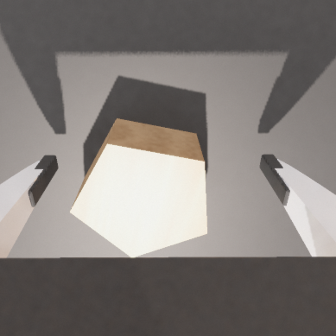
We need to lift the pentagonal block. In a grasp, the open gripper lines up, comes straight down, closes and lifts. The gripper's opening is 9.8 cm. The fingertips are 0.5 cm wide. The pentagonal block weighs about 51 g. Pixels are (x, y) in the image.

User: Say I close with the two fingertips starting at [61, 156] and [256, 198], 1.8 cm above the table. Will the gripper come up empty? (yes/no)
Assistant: no
